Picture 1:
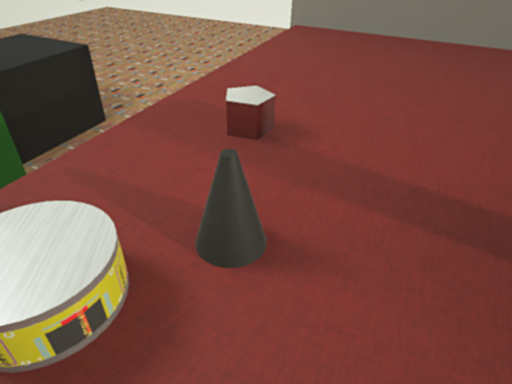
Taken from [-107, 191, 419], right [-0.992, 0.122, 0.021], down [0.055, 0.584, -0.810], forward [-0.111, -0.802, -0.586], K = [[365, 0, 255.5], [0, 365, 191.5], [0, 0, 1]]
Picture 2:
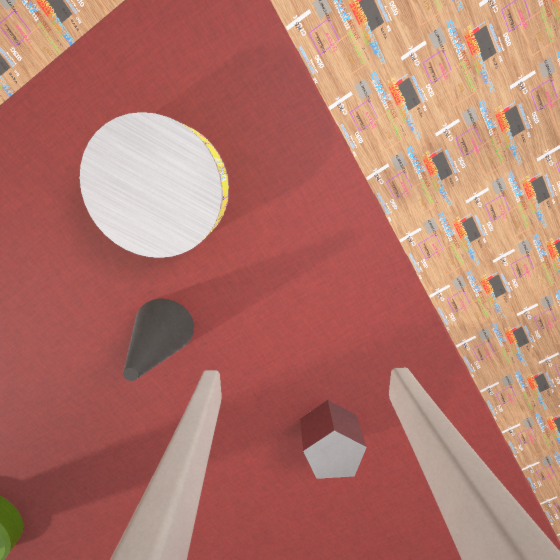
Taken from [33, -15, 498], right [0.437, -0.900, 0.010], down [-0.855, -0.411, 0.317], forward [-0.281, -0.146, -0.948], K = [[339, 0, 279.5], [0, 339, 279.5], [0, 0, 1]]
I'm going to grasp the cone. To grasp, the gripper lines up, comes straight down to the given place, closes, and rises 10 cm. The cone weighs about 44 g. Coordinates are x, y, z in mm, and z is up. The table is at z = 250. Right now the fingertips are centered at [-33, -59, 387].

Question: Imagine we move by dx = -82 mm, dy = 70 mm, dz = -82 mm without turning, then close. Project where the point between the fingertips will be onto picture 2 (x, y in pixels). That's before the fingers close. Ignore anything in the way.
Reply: [141, 364]

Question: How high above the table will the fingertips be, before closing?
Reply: 56 mm

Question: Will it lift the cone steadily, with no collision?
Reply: Yes

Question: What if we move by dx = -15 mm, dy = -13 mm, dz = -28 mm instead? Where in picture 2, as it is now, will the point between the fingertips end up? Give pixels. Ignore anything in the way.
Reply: [310, 383]

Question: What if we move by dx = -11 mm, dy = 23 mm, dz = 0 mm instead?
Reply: [240, 383]
